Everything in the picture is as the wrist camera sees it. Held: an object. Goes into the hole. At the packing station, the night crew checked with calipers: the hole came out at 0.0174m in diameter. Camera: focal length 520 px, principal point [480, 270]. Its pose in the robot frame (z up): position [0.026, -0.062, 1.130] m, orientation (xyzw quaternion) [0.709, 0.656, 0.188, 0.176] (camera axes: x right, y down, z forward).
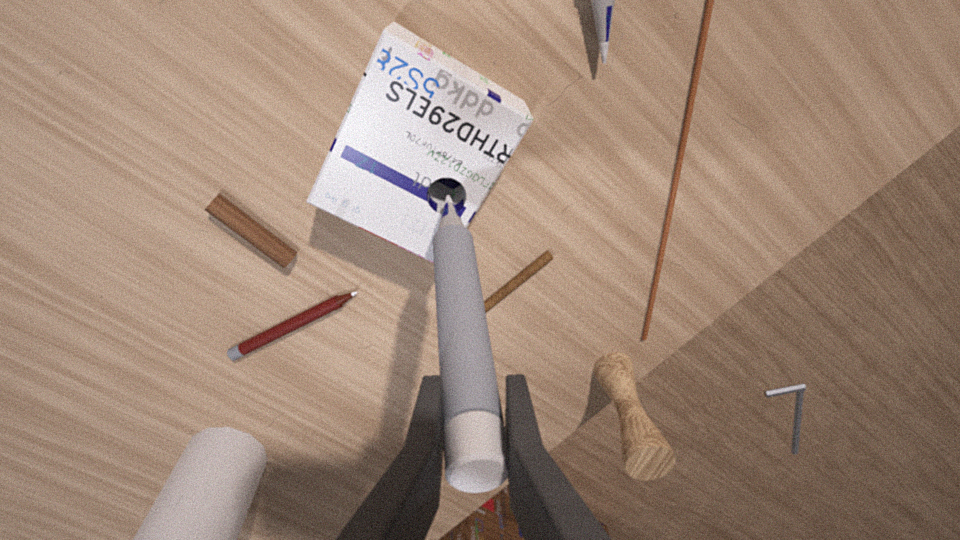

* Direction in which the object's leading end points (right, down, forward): [-0.10, -0.59, 0.80]
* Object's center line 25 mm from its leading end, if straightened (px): [446, 220]
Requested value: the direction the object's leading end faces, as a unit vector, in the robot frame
[-0.12, -0.06, -0.99]
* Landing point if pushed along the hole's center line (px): [448, 195]
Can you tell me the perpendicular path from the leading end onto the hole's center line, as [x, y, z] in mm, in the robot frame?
[0.5, -0.7, 0.0]
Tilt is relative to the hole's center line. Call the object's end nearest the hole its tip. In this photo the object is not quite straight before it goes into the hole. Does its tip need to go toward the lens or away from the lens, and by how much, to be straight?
Away from the lens, 6°
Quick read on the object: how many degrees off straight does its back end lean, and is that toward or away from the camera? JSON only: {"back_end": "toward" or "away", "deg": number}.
{"back_end": "away", "deg": 6}
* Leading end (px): [448, 196]
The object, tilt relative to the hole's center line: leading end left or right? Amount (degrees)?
4° left
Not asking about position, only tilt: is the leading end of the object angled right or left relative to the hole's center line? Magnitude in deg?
4° left
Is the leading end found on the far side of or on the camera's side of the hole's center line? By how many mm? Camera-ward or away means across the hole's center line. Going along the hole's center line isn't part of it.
0.6 mm to the camera's side
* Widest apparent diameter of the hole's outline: 40 px
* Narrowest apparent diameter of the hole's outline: 37 px
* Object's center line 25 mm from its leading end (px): [451, 227]
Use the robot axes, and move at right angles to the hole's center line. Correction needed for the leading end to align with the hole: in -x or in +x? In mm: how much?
0.5 mm +x
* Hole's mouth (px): [446, 196]
